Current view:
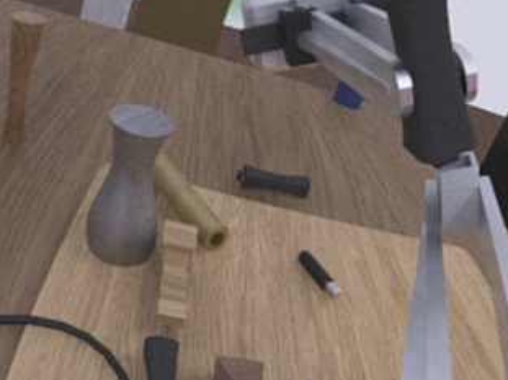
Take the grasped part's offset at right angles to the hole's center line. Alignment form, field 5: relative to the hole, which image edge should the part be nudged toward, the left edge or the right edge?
Right edge

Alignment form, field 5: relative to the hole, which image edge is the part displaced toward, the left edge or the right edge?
Left edge

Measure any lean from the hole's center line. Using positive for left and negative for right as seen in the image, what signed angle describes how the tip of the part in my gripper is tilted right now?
-5°

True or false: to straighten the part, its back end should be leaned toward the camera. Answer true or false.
false

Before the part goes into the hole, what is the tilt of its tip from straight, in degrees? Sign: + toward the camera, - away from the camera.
-4°
